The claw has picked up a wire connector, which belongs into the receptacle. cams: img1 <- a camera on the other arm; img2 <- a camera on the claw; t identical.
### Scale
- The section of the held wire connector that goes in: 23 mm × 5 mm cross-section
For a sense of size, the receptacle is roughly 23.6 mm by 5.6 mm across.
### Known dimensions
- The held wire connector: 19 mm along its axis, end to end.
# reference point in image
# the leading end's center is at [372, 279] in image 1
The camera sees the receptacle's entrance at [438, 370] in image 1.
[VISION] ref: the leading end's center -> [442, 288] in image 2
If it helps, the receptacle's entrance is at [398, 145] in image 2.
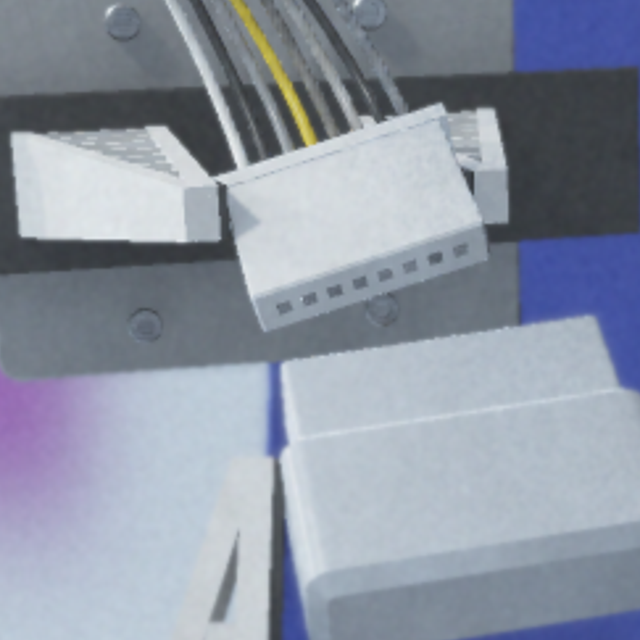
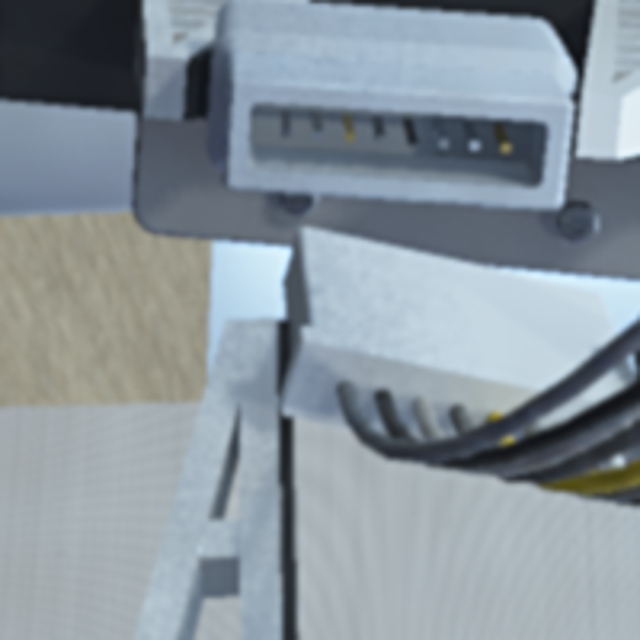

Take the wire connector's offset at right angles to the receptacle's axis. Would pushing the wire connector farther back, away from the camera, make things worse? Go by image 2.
Yes
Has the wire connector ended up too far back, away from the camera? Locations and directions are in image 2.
Yes
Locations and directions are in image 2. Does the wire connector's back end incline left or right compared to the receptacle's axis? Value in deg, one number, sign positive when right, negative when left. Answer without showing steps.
+1
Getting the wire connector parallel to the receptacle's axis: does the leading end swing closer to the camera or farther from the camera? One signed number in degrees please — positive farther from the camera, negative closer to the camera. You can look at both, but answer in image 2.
+6
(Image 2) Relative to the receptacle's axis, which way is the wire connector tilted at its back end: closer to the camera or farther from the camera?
Farther
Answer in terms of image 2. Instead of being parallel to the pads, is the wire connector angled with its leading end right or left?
Left
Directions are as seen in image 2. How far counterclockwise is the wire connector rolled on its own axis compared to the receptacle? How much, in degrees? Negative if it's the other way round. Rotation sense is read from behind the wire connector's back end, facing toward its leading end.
-11
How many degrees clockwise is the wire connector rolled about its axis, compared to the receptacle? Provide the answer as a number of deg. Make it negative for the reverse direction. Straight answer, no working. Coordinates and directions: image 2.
+11
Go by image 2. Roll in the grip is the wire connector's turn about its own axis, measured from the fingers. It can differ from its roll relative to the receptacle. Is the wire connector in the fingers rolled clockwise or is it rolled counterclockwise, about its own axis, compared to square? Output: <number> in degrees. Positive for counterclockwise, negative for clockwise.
-16
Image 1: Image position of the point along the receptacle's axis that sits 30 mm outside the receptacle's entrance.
[374, 136]
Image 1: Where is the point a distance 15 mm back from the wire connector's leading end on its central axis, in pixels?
[339, 183]
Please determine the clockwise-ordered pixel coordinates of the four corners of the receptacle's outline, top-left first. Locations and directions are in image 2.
[250, 101], [550, 121], [542, 189], [246, 169]
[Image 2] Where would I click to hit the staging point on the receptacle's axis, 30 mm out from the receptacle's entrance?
[426, 273]
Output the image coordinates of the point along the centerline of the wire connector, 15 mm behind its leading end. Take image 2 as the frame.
[469, 388]
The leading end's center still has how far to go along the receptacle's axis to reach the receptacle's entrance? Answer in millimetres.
17 mm
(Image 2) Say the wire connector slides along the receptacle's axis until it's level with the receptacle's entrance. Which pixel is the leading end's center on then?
[425, 216]
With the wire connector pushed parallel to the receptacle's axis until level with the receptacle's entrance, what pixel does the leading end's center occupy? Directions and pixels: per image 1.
[407, 415]
